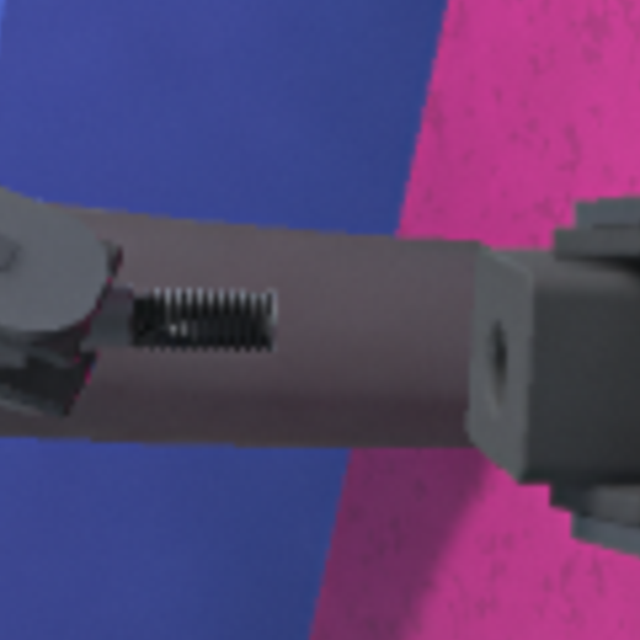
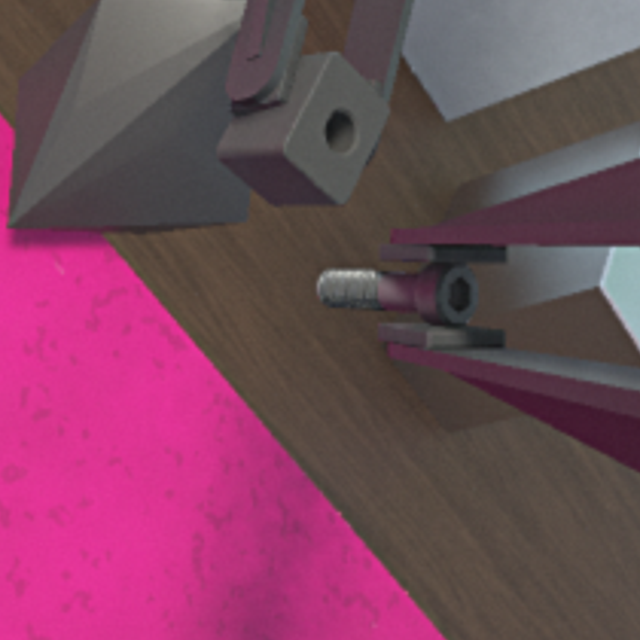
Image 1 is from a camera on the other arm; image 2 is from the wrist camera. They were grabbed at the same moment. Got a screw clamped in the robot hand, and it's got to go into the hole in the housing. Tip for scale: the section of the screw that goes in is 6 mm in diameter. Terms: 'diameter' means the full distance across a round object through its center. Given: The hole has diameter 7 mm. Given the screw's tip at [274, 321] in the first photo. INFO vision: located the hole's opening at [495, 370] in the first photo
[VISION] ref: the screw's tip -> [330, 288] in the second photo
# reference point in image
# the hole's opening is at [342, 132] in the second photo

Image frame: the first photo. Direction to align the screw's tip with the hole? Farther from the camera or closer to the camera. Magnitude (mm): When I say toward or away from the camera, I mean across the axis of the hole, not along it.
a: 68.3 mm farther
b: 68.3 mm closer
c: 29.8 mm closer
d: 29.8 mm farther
c

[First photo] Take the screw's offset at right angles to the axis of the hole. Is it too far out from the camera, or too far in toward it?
Too far out from the camera, 29.8 mm.
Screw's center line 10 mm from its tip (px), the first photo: [163, 318]
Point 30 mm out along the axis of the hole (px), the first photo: [117, 362]
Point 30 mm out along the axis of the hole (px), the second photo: [477, 124]
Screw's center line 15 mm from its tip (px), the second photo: [401, 291]
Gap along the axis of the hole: 14.6 mm
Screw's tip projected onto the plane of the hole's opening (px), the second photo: [268, 284]
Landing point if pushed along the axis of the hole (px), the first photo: [430, 326]
